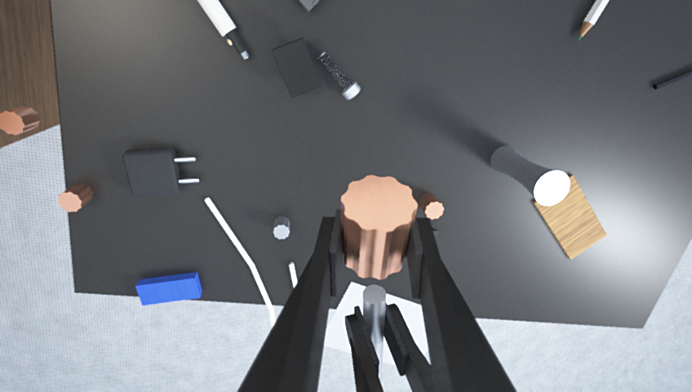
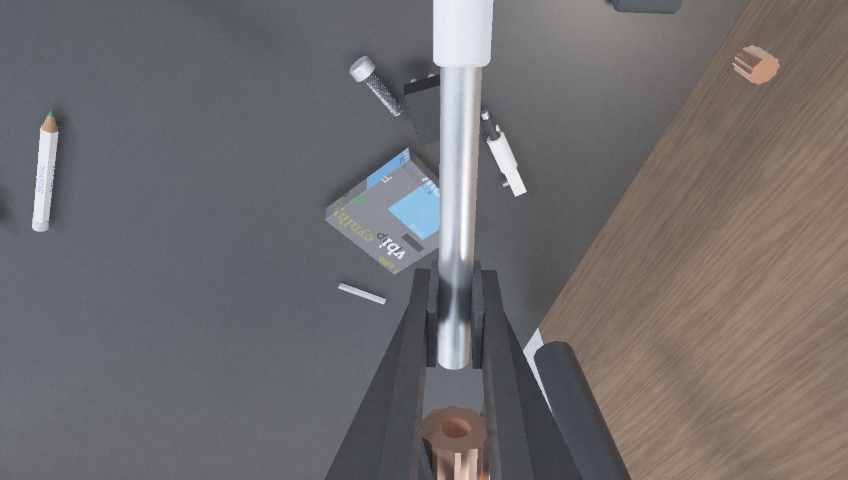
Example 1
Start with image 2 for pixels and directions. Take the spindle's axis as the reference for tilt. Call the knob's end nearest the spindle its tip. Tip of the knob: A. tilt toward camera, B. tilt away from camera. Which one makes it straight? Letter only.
A

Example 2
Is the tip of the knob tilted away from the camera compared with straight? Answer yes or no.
yes

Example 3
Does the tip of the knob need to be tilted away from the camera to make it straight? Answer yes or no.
no

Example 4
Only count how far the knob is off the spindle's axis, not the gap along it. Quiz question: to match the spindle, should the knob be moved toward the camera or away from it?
Away from it

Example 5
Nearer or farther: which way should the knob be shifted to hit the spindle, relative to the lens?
Farther

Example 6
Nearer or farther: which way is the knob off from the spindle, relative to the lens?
Nearer

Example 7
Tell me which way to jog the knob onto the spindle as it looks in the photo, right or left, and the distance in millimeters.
Left, 0.9 millimeters

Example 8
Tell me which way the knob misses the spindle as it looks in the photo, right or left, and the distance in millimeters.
Right, 0.9 millimeters
